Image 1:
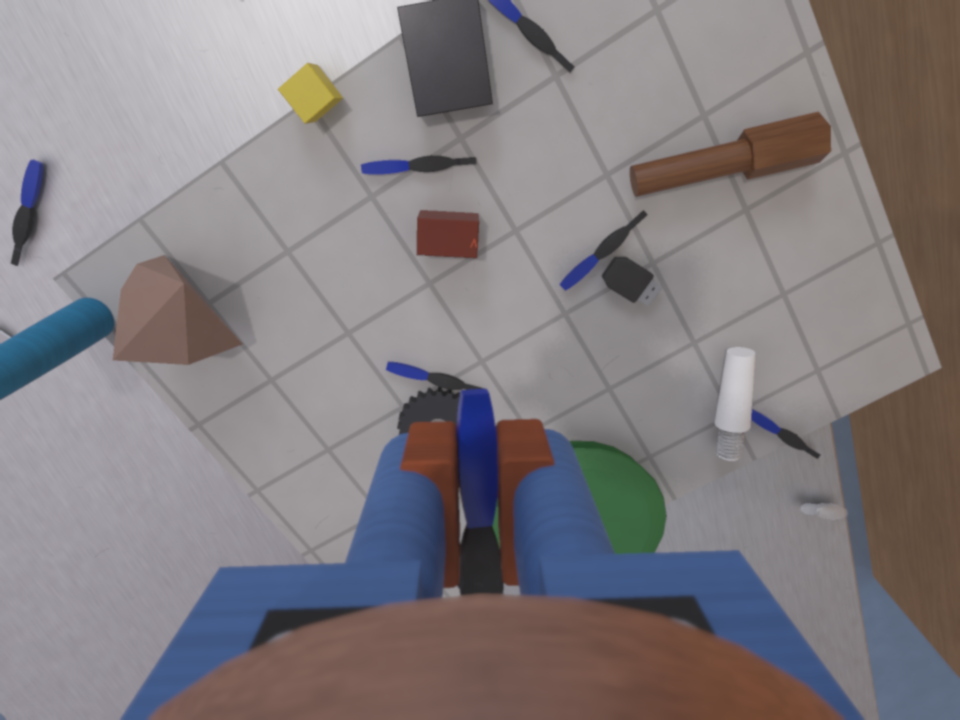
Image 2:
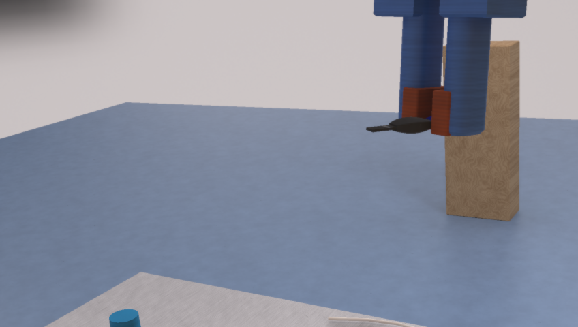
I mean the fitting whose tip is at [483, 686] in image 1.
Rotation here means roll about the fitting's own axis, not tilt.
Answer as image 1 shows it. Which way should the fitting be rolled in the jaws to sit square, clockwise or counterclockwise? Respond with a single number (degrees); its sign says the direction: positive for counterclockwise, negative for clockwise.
-8
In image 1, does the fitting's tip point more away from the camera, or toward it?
Away
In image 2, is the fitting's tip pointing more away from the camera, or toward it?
Toward
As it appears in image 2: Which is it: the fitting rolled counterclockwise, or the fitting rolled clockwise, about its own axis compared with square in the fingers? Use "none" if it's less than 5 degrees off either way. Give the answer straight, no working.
Clockwise
